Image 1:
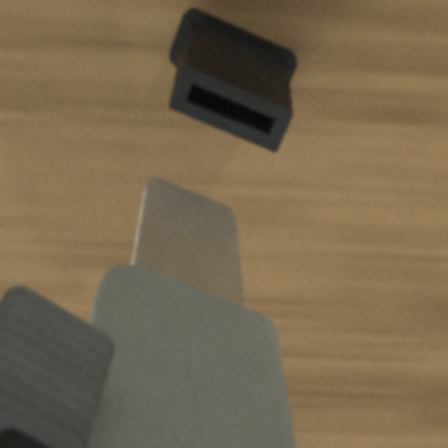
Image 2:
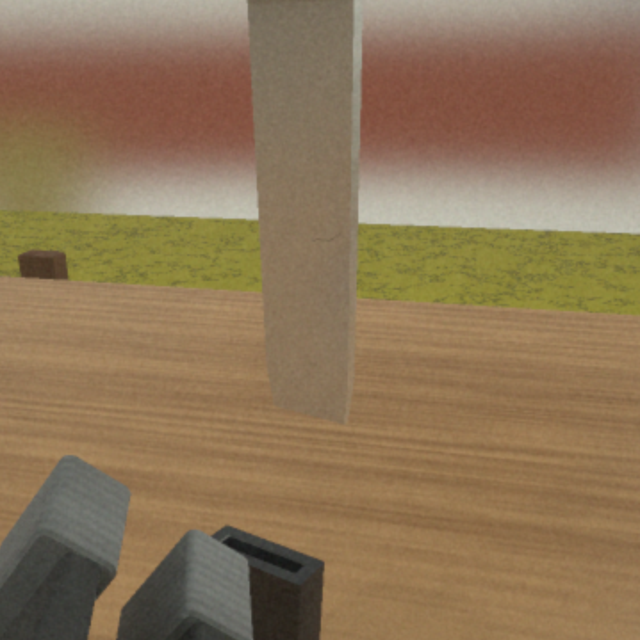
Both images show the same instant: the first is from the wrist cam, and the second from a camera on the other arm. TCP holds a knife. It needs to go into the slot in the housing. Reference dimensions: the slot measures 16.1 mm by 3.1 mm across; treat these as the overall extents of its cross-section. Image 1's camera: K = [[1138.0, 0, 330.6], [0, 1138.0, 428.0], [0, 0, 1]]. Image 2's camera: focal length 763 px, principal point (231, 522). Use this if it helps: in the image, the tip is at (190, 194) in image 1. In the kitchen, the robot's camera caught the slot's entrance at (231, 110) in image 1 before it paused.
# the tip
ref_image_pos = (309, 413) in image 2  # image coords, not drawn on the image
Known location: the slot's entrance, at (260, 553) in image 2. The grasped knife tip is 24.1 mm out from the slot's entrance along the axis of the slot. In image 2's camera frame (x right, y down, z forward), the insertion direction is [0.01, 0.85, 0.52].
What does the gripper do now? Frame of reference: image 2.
Swing the knife's back end 3.1 degrees right and 5.1 degrees away from the camera, pivoting on its tip. Move the knife 0.0077 m left and 0.0057 m toward the camera. Then guide it straight in.
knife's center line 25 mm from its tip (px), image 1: (188, 238)
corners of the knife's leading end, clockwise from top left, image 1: (152, 175), (229, 206), (227, 212), (150, 181)
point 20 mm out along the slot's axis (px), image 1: (229, 145)
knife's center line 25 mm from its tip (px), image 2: (307, 261)
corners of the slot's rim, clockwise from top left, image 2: (219, 542), (229, 535), (304, 564), (294, 572)
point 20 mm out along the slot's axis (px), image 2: (261, 450)
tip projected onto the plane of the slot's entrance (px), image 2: (304, 536)
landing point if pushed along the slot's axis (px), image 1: (195, 147)

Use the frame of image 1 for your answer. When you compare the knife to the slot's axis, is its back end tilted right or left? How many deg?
1.6 degrees right

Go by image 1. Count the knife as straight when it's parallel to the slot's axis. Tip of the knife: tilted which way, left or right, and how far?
1.6° to the left
